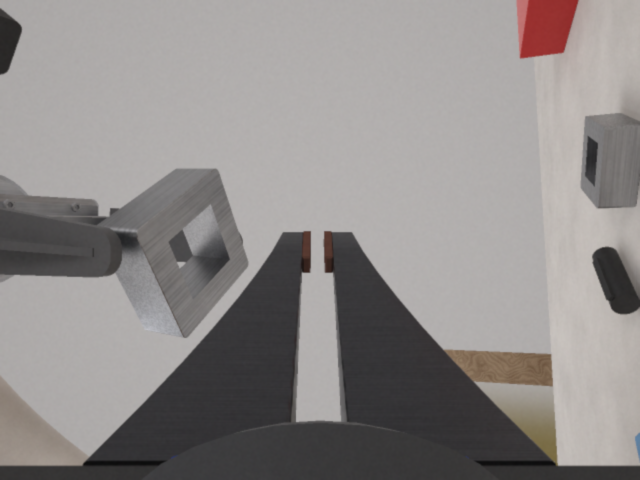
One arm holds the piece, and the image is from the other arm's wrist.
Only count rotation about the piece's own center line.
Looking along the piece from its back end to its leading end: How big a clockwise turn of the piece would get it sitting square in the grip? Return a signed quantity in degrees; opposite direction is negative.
-32
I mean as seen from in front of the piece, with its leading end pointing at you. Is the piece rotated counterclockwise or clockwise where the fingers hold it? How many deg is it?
32° counterclockwise
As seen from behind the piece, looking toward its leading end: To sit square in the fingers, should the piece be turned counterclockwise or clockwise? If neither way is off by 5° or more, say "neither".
Counterclockwise
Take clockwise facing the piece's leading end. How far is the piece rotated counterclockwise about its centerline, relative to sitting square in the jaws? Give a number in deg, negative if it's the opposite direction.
32
